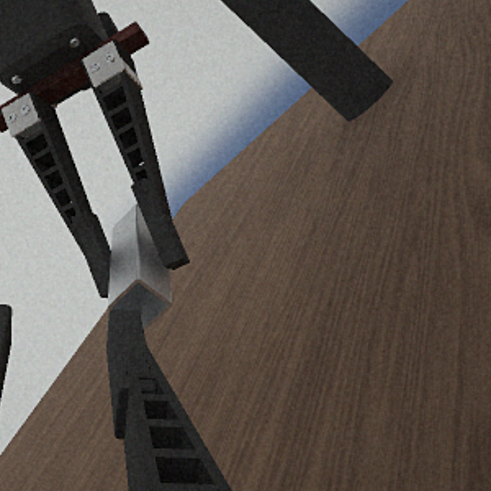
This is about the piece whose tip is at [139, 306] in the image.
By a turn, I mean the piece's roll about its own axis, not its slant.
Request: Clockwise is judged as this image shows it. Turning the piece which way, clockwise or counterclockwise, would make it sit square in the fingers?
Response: clockwise
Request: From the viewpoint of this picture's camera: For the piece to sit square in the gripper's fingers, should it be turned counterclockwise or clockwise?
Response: clockwise
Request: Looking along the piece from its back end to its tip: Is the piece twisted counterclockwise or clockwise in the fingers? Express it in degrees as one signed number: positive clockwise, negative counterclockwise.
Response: 19
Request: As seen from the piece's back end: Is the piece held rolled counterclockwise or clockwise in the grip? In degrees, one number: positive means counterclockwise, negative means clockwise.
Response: -19
